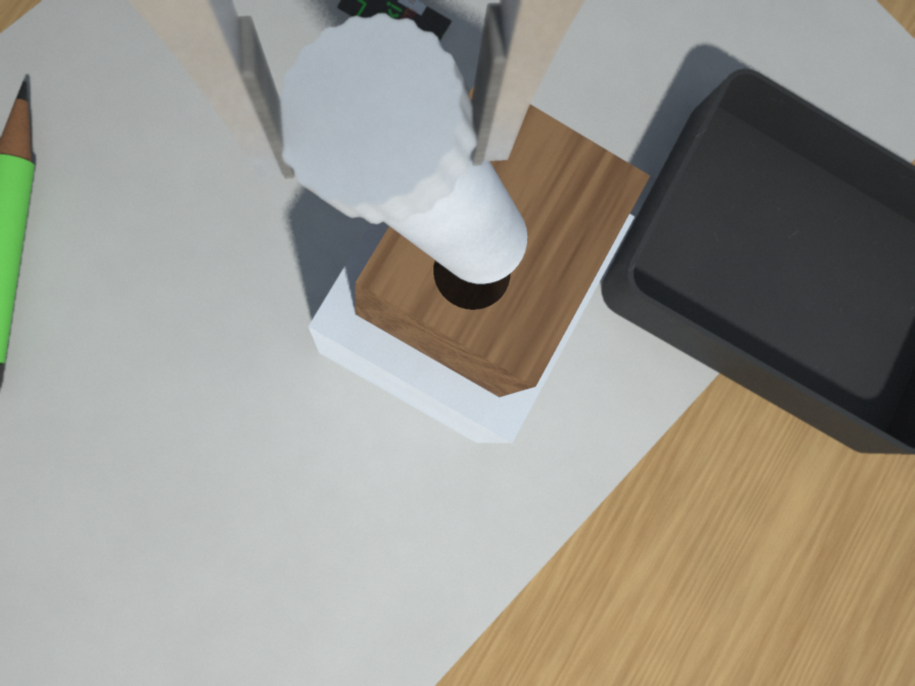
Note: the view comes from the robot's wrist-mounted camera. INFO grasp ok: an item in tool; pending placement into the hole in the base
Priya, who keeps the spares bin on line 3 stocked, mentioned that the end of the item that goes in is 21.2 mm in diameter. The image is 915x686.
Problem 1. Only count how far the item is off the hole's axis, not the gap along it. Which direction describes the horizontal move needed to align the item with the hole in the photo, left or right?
Right
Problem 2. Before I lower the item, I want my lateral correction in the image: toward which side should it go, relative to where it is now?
The right.
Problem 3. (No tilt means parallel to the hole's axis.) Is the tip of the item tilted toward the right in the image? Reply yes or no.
yes
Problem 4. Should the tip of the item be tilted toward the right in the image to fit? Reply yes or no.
no
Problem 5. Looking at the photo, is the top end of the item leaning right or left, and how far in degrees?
Left, 20°
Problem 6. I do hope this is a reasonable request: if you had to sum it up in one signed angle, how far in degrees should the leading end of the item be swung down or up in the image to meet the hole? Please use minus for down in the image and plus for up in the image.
-2°
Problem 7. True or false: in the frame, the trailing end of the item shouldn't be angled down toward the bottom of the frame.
True
